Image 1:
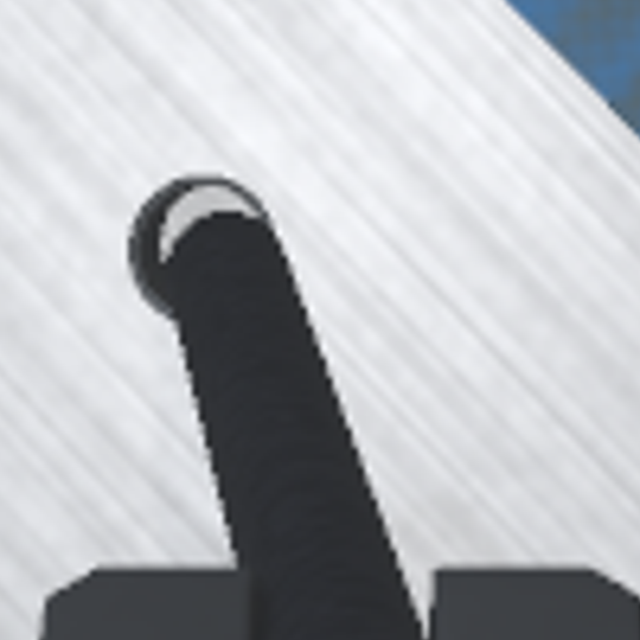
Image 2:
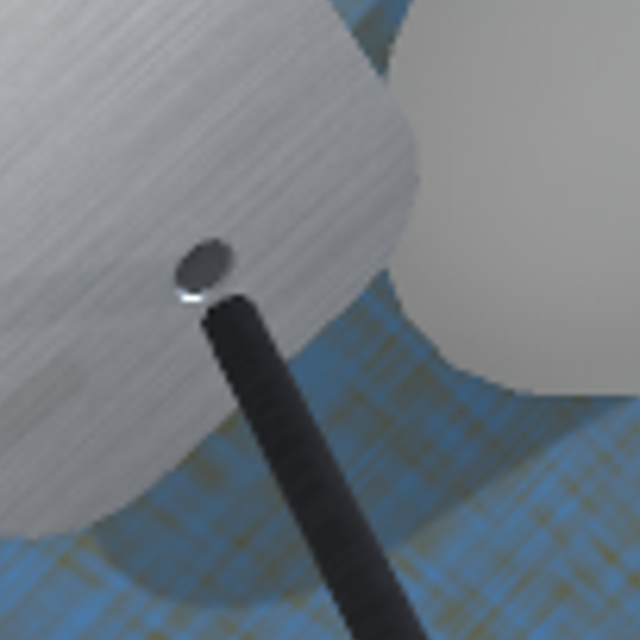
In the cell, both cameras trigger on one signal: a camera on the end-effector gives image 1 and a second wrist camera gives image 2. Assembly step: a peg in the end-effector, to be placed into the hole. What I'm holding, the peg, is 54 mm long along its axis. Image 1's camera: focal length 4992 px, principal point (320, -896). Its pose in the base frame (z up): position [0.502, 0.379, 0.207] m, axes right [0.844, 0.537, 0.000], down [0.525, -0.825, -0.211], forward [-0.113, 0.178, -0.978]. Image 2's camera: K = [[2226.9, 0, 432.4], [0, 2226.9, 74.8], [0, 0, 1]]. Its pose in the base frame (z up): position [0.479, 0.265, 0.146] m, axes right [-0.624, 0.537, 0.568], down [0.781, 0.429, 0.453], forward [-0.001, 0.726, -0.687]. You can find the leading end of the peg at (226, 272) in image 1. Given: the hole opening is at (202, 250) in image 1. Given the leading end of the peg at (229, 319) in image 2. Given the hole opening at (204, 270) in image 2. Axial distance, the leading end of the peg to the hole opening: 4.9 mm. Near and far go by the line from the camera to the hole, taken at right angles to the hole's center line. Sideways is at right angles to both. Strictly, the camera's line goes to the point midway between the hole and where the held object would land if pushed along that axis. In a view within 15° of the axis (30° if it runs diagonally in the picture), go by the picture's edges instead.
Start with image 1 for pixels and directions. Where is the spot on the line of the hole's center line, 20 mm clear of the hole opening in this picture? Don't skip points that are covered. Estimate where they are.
(187, 260)
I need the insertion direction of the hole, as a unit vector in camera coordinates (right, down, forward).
[0.00, 0.21, 0.98]
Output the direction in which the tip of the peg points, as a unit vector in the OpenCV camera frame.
[-0.09, 0.01, 1.00]
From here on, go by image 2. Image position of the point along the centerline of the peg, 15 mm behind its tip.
(302, 464)
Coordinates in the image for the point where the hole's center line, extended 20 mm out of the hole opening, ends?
(360, 431)
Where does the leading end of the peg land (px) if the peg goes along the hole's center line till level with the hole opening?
(194, 282)
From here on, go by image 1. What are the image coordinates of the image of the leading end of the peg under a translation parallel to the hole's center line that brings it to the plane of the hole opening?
(229, 269)
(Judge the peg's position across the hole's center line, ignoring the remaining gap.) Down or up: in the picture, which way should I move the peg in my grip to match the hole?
up
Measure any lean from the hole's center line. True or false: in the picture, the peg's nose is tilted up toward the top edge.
True
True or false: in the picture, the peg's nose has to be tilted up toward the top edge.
False
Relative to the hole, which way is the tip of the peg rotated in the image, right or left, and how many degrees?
Left, 5 degrees
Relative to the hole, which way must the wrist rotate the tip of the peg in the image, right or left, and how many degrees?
Right, 5 degrees
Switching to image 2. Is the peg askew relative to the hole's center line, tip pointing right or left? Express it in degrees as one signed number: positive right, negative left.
+11
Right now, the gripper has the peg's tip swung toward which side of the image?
Right
